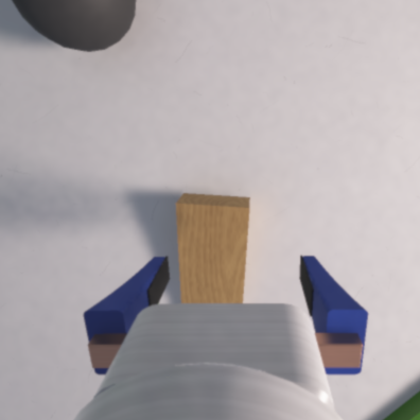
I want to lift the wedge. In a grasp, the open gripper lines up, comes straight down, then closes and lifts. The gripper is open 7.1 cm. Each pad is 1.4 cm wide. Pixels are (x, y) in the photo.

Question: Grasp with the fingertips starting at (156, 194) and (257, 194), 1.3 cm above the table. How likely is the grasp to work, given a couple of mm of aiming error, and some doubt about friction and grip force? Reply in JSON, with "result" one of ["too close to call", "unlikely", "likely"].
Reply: {"result": "too close to call"}
